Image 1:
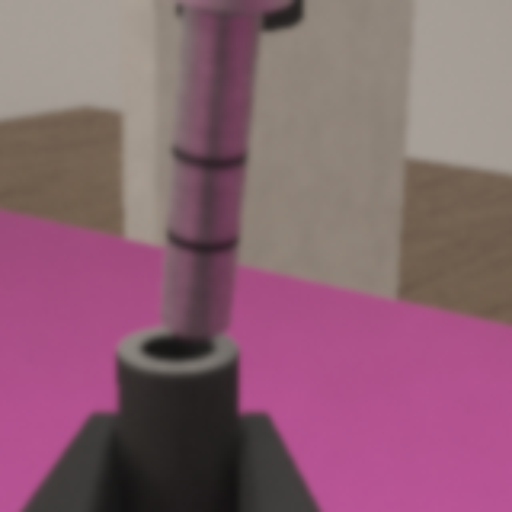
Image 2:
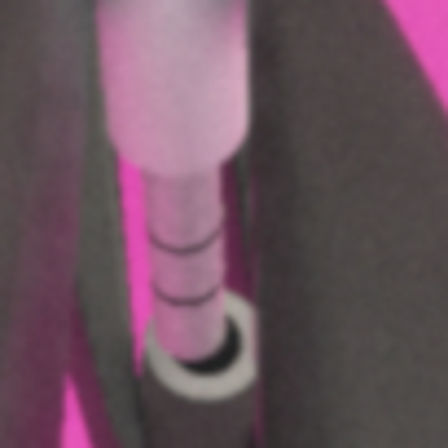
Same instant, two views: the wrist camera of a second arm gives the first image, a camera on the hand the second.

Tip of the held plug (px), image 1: x=194, y=329
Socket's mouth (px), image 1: x=177, y=348
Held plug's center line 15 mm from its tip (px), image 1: x=208, y=171
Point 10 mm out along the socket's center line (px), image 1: x=176, y=241
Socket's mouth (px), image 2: x=205, y=342
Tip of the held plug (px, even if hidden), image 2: x=190, y=334
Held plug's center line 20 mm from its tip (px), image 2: x=181, y=197
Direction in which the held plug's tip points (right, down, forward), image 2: [0.03, 0.70, 0.72]
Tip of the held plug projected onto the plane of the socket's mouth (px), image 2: x=188, y=343
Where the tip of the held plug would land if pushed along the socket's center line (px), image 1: x=194, y=348
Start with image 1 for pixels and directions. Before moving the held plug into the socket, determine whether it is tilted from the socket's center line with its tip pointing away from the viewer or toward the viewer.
Away
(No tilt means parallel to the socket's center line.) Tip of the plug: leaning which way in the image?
Left
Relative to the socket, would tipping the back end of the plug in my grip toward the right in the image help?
No
